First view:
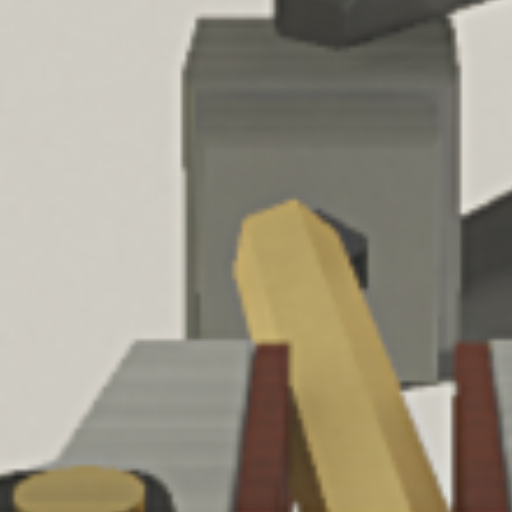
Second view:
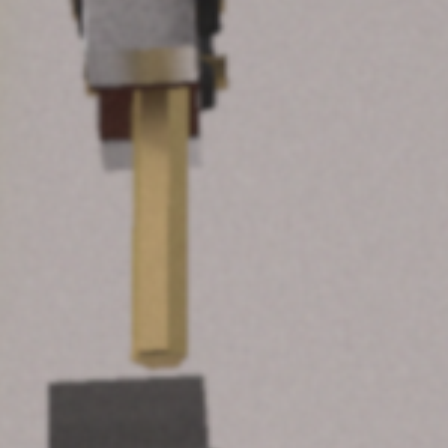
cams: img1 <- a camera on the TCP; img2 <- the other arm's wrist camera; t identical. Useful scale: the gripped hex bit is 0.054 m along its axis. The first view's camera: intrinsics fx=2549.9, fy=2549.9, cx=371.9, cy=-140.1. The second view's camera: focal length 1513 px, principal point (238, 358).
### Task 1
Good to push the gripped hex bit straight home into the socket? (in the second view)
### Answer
Not yet. Tilt the gripped hex bit's back end 8 degrees away from the viewer, pivoting on its tip. Twist it 11 degrees anticlockwise, as seen from its back end. Move the gripped hex bit 3 mm to the left and 2 mm toward the viewer. Then slide it straight in.
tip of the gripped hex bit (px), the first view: (285, 249)
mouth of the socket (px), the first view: (318, 262)
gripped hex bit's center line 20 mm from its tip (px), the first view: (325, 372)
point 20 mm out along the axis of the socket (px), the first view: (310, 397)
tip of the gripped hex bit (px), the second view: (159, 361)
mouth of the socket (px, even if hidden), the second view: (131, 407)
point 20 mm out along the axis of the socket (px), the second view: (128, 231)
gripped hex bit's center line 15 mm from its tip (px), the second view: (159, 224)
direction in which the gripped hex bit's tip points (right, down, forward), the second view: [0.01, 0.94, -0.33]
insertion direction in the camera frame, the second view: [0.05, 0.89, -0.45]
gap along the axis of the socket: 6 mm
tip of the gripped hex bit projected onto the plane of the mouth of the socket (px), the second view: (160, 413)
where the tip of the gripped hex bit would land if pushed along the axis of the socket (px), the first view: (288, 217)
